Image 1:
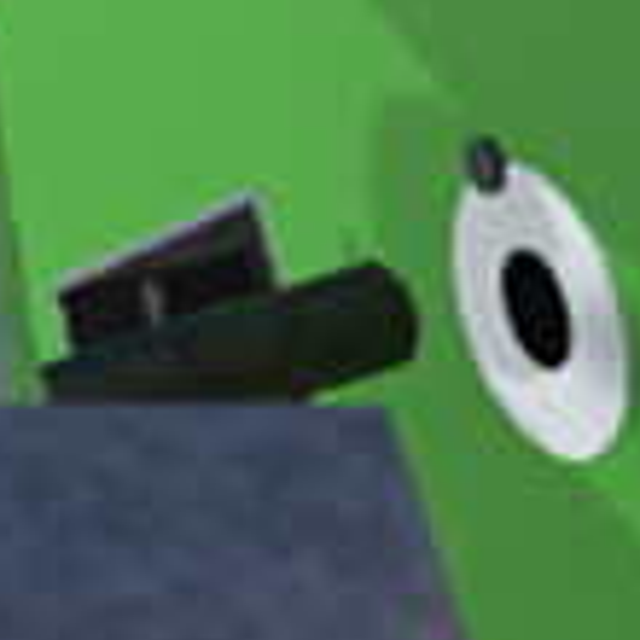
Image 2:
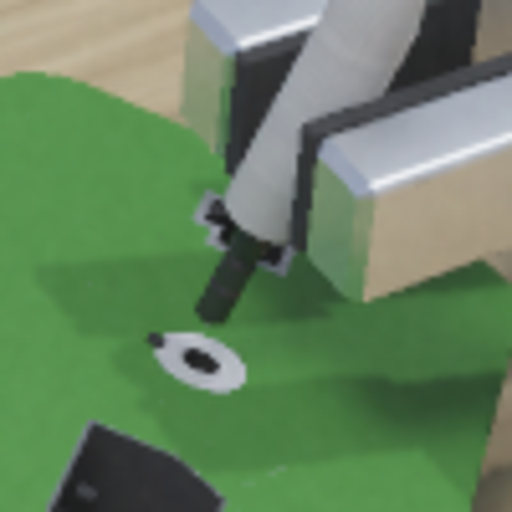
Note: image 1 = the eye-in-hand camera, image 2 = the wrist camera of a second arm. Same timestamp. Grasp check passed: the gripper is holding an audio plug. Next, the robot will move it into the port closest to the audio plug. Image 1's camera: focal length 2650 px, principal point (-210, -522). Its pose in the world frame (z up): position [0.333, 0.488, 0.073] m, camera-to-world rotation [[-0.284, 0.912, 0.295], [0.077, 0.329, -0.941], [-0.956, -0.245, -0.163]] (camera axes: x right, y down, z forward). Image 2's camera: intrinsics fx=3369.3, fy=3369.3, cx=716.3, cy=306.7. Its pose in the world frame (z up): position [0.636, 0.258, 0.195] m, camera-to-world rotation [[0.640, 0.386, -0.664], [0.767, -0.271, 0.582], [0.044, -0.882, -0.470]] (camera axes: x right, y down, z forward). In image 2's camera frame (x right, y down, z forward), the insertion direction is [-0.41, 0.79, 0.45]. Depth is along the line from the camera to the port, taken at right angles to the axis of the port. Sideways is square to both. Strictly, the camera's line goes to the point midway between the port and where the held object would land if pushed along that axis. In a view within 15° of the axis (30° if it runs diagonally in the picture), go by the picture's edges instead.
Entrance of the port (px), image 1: (537, 308)
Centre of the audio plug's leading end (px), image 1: (401, 307)
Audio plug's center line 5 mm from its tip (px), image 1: (267, 351)
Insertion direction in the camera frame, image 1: [0.94, -0.10, 0.33]
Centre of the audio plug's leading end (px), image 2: (209, 317)
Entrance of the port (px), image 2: (200, 361)
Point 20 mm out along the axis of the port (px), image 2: (270, 202)
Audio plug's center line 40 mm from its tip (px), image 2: (376, 9)
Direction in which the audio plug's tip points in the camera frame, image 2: [-0.47, 0.73, 0.50]
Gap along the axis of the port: 0.005 m
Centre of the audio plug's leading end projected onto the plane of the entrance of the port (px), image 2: (191, 356)
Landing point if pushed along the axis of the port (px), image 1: (530, 278)

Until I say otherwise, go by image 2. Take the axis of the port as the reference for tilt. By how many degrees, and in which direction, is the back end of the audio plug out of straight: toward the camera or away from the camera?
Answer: 4°, toward the camera

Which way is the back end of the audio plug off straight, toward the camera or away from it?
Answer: Toward the camera, by 4°.

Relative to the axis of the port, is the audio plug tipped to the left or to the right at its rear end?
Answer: Right

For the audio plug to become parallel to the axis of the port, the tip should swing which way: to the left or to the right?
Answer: Right

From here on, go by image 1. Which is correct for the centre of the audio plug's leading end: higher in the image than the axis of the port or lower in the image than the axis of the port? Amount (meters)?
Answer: Higher, 0.001 m
